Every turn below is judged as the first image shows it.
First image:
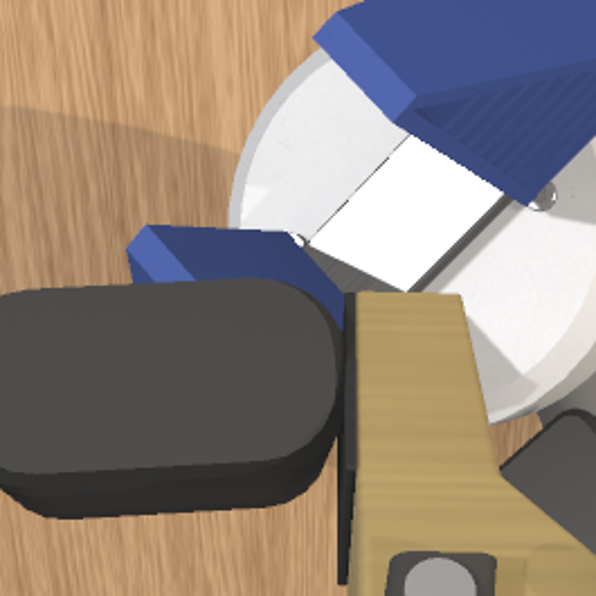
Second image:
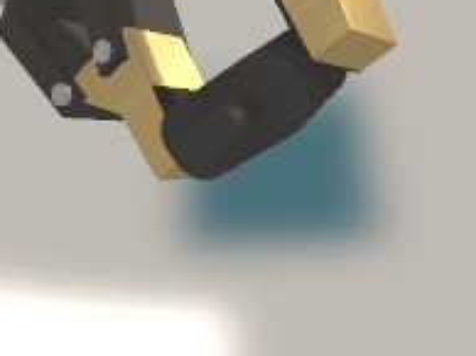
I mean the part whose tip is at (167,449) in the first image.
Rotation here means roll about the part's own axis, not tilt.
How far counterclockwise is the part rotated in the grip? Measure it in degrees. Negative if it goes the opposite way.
5
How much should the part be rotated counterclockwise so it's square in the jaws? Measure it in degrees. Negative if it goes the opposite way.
-5
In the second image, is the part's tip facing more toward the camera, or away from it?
toward
